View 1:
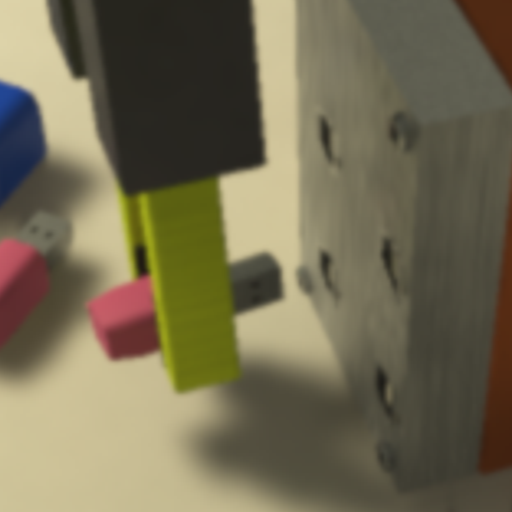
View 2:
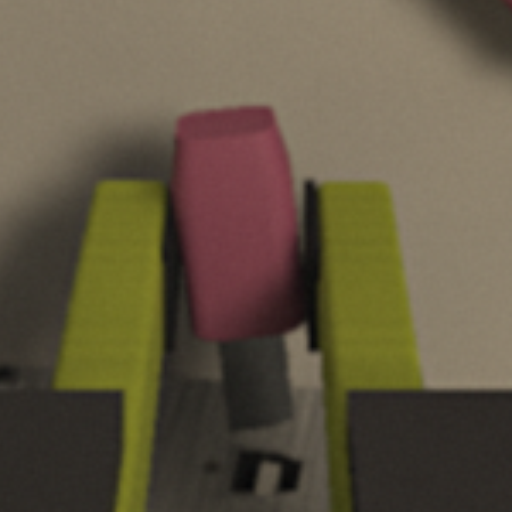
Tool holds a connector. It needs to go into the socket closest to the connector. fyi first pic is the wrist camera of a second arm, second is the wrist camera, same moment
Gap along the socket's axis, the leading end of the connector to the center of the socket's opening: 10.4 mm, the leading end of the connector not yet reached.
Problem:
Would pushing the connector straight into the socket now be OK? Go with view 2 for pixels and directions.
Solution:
No. Tilt the connector's back end 7° to the right, pivoting on its tip. Roll it 8° clockwise, as seen from its back end. Shift the connector 1 mm to the right and 3 mm further from the camera. Then guide it straight in.
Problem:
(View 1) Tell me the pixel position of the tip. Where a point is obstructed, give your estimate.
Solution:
[275, 272]
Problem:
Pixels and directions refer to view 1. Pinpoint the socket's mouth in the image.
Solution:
[327, 271]
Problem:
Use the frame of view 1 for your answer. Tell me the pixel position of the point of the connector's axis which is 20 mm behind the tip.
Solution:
[178, 305]
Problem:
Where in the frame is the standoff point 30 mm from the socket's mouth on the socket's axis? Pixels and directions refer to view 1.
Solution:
[177, 306]
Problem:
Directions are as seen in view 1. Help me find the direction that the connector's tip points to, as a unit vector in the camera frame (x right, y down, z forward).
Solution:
[0.89, -0.34, 0.30]
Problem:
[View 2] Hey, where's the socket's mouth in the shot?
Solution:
[267, 473]
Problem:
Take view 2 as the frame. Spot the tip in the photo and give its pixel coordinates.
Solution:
[261, 411]
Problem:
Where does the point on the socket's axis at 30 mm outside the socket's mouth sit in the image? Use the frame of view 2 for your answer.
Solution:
[267, 244]
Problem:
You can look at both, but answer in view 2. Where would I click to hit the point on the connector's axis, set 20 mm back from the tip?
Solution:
[241, 253]
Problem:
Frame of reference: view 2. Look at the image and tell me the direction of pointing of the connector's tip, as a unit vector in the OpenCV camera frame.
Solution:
[0.11, 0.96, 0.27]
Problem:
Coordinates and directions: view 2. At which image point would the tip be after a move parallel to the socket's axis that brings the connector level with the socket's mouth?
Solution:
[261, 489]
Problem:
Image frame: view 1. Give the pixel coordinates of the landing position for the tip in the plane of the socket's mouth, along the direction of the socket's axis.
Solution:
[327, 260]
